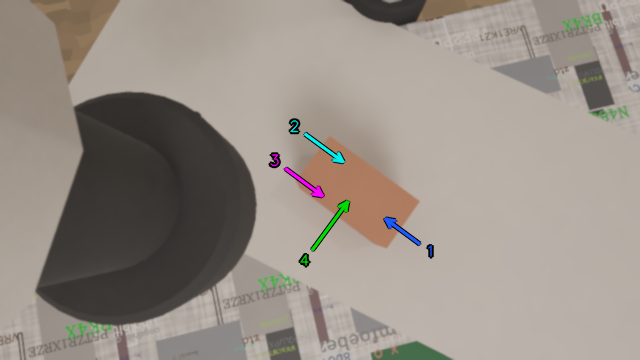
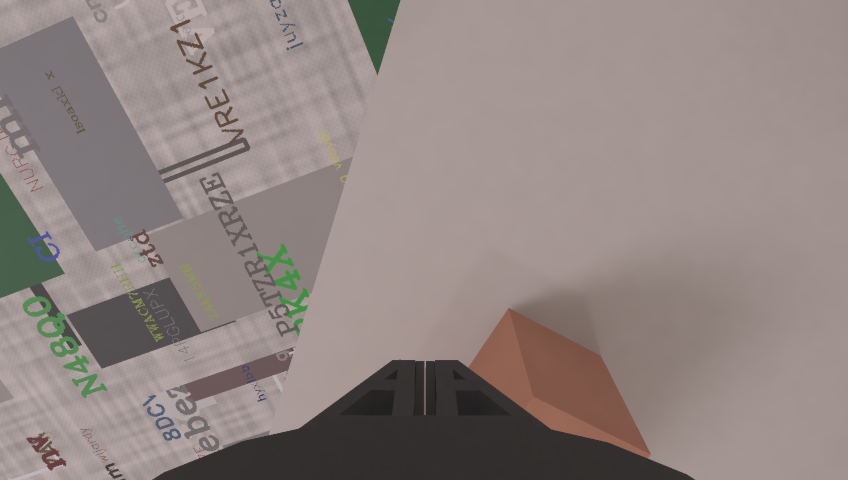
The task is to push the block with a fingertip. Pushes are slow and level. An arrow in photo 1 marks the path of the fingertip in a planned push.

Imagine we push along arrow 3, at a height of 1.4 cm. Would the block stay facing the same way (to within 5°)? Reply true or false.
false
